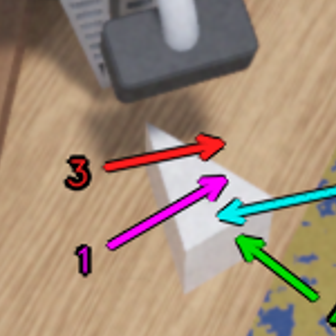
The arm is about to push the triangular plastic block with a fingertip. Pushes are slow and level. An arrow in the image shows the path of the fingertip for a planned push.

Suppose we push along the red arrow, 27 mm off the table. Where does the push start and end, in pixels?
From [107, 167] to [219, 143]

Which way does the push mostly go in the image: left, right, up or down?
right

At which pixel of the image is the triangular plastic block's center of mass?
[200, 212]

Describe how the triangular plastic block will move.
It slides, and turns clockwise by about 55° (seen from above).
